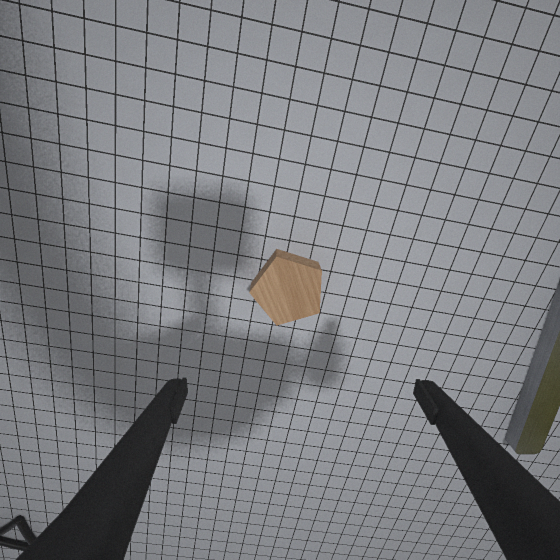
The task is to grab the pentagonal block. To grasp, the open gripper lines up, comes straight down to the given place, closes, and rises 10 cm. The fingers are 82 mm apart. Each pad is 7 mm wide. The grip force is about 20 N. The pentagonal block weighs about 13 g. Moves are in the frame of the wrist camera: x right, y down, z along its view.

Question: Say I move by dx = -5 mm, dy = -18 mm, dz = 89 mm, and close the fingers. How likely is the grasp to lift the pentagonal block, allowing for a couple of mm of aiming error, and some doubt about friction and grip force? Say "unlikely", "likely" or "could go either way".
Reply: could go either way
